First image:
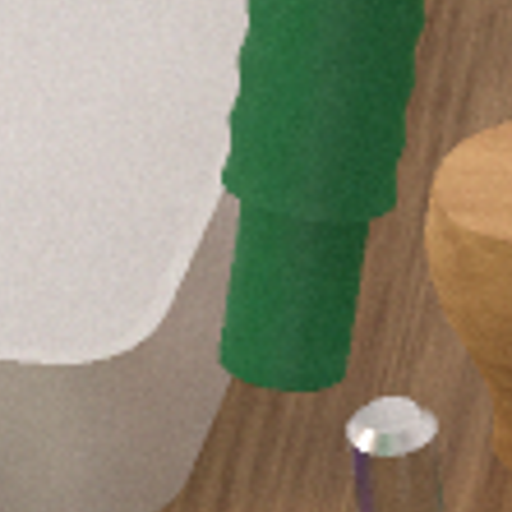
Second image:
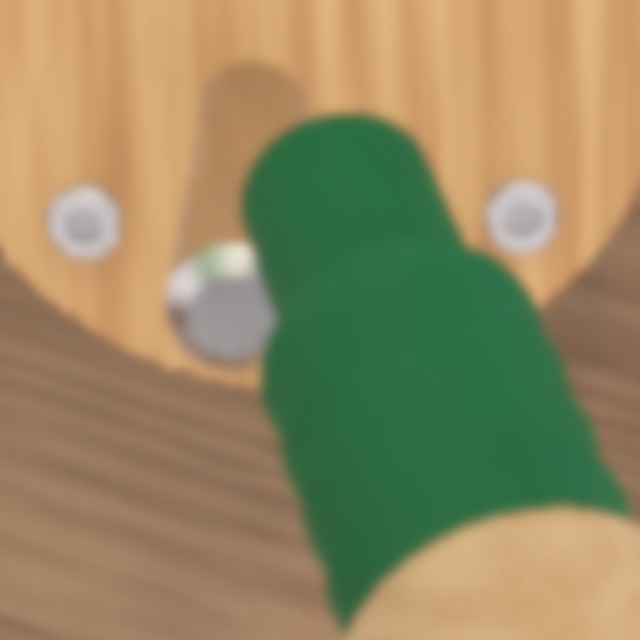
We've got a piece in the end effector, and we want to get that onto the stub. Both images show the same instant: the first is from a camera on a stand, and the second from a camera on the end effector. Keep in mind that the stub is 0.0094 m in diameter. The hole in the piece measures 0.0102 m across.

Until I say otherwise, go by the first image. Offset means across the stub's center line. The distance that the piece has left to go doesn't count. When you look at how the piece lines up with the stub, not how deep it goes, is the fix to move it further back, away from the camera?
No
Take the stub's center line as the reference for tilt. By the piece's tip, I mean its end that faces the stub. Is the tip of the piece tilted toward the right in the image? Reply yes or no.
no
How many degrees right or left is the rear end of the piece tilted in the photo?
14° right.
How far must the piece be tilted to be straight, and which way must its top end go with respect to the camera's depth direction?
15 degrees, top end toward the camera
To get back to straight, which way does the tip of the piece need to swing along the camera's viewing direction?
Away from the camera
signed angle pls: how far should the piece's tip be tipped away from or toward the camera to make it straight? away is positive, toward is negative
+15°
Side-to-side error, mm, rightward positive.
-10.8 mm
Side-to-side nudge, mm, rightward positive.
10.8 mm
